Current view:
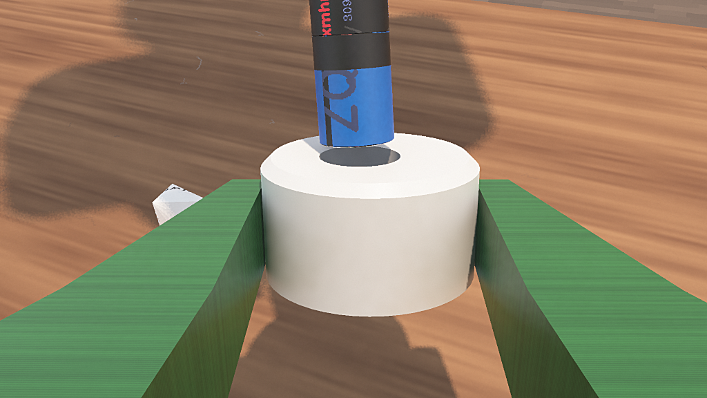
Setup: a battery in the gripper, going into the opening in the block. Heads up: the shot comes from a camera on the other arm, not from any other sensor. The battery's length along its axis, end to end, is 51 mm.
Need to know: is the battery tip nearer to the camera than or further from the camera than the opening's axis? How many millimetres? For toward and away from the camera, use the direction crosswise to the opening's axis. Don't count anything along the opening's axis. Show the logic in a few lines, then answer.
Leading end at (357, 141), opening at (359, 155)
Gap along the axis ≈ 2.1 mm
Pushed straight in, it lands at (357, 152)
Its miss has a component of 3.5 px further from the camera
Scale that way ≈ 1.34 px/mm
Offset = 3.5 / 1.34 = 2.6 mm
Answer: Further, 2.6 mm
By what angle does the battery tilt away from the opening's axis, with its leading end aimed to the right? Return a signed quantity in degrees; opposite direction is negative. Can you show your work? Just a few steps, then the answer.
Leading end at (357, 141)
20 mm back along its center line: (350, 34)
If it were straight, that would be at (356, 34)
The difference has a component of 6.1 px to the left
At about 5.47 px/mm, that's 6.1 / 5.47 = 1.1 mm
Its back end leans asin(1.1 / 20) = 3° that way, so its leading end points to the right
Answer: 3
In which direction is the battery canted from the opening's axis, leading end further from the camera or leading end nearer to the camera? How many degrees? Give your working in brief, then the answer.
Leading end at (357, 141)
20 mm back along its center line: (350, 34)
If it were straight, that would be at (356, 34)
The difference has a component of 0.7 px further from the camera
At about 0.48 px/mm, that's 0.7 / 0.48 = 1.5 mm
Its back end leans asin(1.5 / 20) = 4° that way, so its leading end points nearer to the camera
Answer: Nearer, 4°
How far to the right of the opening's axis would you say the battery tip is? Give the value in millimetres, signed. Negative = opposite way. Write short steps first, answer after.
Leading end at (357, 141), opening at (359, 155)
Gap along the axis ≈ 2.1 mm
Pushed straight in, it lands at (357, 152)
Its miss has a component of 2.6 px to the left
Scale that way ≈ 5.26 px/mm
Offset = 2.6 / 5.26 = 0.5 mm
Answer: -0.5
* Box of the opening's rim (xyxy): [319, 145, 400, 166]
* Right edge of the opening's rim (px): (400, 155)
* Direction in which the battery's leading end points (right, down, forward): [0.06, 0.97, 0.25]
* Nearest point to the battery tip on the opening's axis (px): (359, 145)
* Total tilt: 5°
